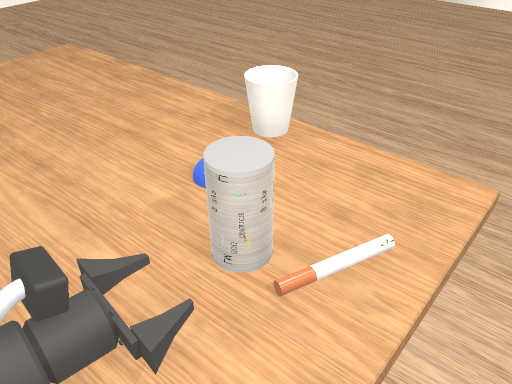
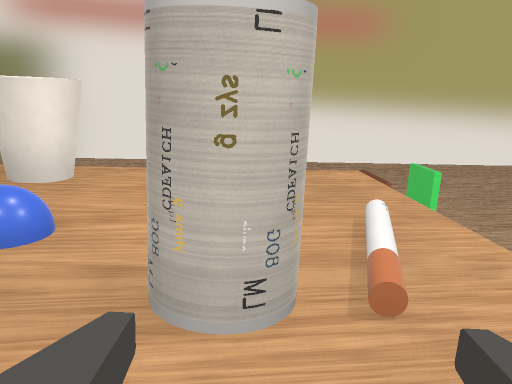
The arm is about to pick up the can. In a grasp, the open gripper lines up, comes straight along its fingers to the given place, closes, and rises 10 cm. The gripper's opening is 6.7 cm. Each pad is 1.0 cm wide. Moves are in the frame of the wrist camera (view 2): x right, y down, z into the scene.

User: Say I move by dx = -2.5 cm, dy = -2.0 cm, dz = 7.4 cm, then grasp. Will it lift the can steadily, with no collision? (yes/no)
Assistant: no

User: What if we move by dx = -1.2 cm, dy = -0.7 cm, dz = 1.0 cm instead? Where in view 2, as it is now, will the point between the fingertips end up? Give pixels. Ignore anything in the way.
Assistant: [239, 293]

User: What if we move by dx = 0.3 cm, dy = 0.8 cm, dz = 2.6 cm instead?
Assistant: [298, 338]

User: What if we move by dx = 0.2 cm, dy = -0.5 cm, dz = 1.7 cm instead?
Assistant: [299, 297]

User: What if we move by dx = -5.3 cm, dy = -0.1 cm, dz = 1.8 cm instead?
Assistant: [76, 310]

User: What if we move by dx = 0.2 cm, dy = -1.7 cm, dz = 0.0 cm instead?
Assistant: [307, 258]

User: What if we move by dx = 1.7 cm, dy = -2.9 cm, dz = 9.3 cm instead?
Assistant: [316, 196]
